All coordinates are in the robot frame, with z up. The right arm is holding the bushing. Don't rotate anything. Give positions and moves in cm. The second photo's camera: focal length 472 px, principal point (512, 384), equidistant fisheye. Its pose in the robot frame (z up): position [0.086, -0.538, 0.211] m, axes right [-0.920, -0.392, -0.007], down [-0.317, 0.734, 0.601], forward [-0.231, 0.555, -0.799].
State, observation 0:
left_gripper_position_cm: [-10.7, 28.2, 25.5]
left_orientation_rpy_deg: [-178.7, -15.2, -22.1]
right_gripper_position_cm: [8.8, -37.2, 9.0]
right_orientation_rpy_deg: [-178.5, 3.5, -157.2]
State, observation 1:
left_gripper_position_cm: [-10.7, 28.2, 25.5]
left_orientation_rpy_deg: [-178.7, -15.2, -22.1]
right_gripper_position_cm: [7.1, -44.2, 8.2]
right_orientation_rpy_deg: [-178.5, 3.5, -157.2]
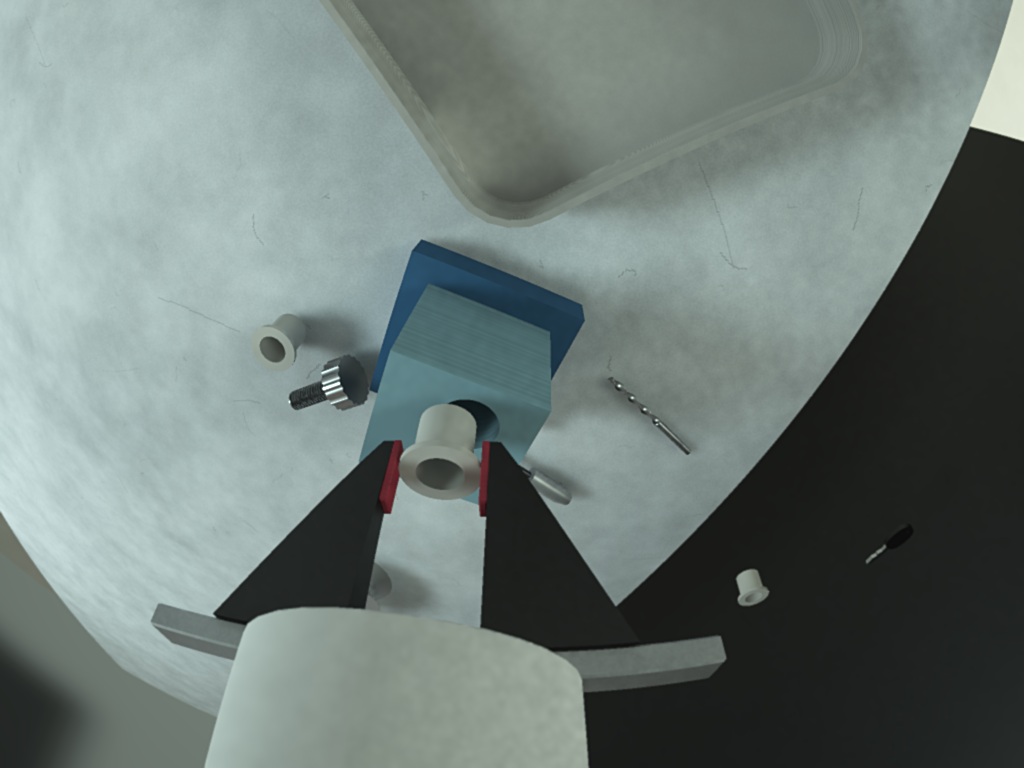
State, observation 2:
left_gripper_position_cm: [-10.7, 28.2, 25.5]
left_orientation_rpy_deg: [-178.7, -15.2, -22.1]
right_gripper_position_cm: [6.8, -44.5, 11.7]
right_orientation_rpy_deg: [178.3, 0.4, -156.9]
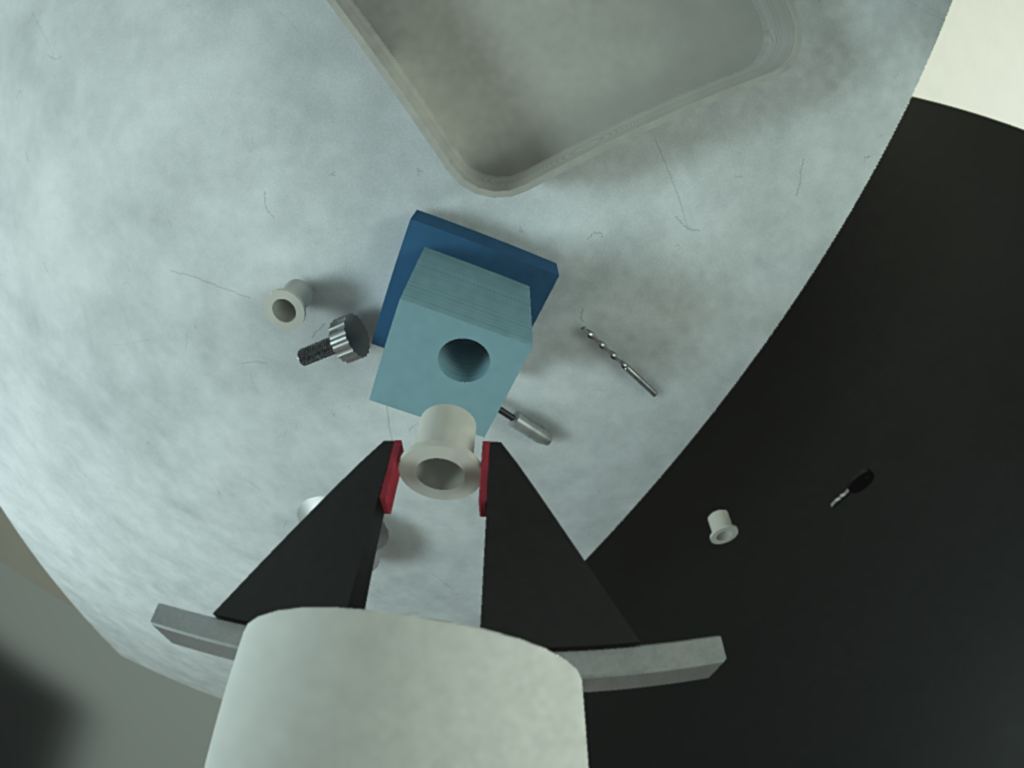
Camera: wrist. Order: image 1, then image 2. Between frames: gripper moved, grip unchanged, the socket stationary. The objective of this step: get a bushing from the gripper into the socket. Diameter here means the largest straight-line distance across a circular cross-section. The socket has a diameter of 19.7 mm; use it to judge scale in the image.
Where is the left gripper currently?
[-10.7, 28.2, 25.5]
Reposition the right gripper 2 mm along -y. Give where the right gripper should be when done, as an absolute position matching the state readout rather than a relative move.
[6.8, -44.7, 11.7]
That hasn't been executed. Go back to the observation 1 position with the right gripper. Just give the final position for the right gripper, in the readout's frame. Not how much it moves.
[7.1, -44.2, 8.2]
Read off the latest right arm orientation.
[178.3, 0.4, -156.9]
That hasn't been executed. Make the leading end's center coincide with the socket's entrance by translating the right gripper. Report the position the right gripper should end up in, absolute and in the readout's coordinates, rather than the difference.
[6.5, -44.1, 7.7]
